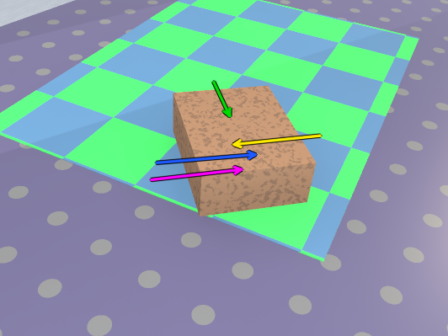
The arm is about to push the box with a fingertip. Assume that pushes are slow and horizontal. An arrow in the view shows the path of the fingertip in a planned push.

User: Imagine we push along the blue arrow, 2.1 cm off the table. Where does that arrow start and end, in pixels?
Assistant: From (156, 162) to (255, 154)

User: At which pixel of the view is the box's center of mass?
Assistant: (237, 144)

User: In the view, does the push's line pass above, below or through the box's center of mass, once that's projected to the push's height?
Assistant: Below it

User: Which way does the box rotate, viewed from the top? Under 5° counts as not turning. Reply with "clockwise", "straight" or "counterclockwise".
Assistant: counterclockwise
